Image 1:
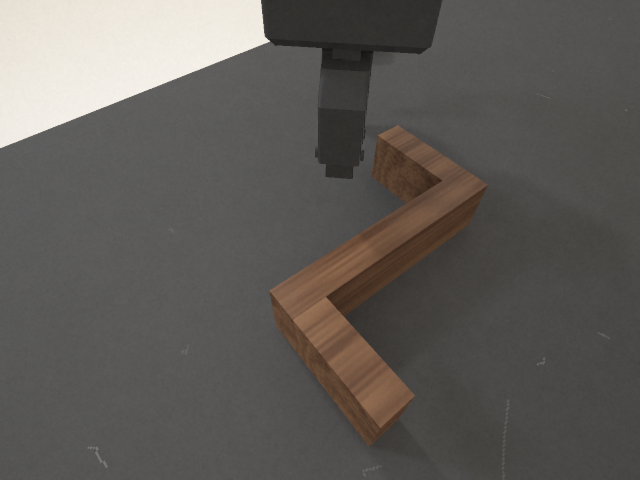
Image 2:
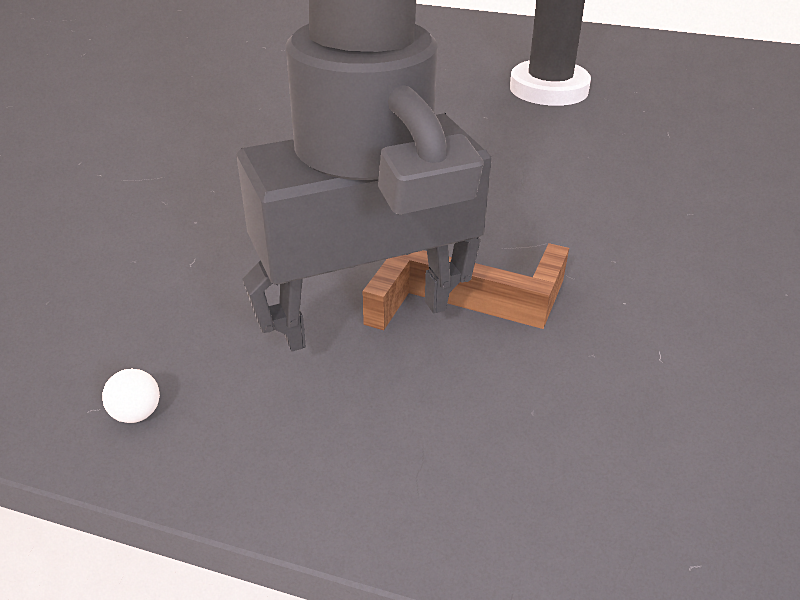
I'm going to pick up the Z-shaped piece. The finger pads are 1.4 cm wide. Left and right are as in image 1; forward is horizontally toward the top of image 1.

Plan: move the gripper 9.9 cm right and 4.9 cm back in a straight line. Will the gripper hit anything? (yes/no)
yes
